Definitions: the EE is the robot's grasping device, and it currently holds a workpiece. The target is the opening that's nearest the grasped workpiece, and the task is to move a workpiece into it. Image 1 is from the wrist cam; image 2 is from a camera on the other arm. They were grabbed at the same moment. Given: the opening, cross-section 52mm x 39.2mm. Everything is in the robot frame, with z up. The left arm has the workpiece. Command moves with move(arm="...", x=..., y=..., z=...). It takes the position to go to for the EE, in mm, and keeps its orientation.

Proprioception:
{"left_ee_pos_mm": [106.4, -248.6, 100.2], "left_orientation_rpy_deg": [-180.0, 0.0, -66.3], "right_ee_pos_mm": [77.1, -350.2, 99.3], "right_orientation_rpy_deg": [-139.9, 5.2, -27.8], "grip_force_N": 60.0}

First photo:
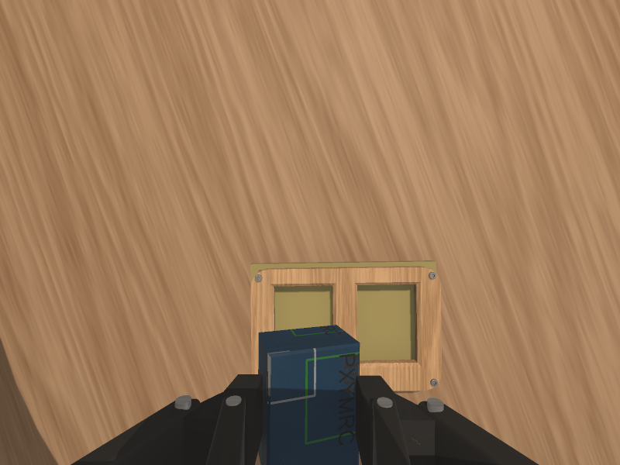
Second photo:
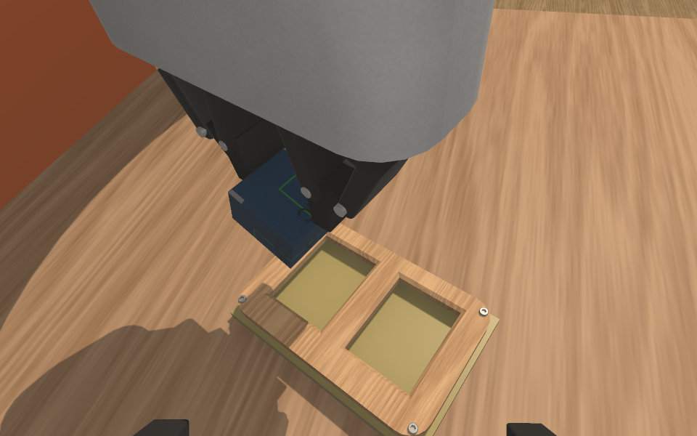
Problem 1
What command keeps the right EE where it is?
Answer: move(arm="right", x=77.1, y=-350.2, z=99.3)
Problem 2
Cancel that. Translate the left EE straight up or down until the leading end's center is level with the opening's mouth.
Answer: move(arm="left", x=106.4, y=-248.6, z=36.7)
